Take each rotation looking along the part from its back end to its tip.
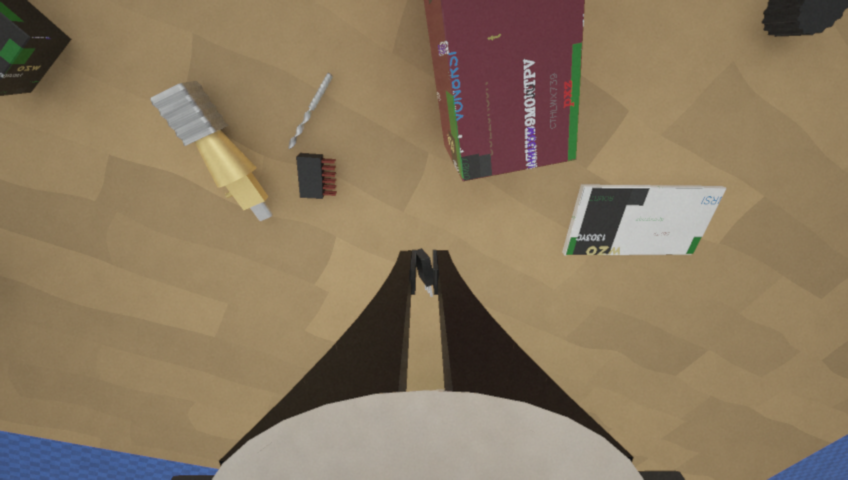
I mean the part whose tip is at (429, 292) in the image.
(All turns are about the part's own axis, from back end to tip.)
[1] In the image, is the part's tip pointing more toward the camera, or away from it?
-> away
